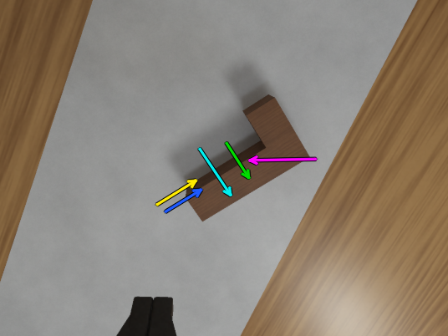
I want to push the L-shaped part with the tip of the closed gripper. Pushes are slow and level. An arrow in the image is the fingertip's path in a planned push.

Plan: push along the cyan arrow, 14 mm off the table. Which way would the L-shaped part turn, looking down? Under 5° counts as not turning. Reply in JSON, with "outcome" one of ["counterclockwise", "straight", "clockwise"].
{"outcome": "counterclockwise"}

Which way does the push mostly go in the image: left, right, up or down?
down
